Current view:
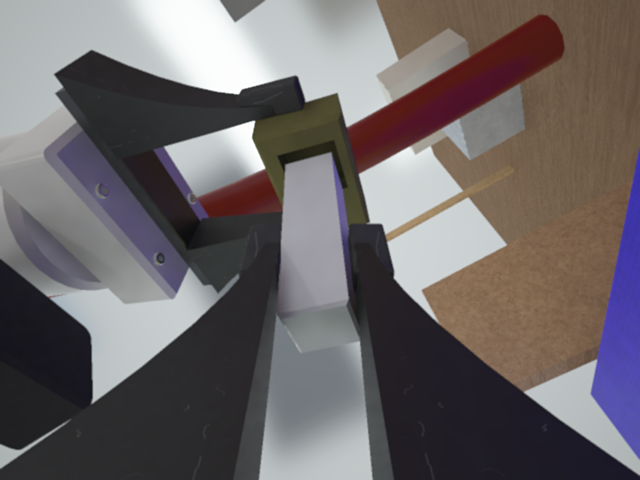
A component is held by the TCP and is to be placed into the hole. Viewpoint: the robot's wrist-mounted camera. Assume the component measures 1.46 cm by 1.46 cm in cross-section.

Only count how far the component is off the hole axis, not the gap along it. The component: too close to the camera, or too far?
Too far
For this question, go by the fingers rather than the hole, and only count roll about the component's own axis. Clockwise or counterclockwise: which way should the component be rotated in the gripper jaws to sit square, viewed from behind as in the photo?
Clockwise
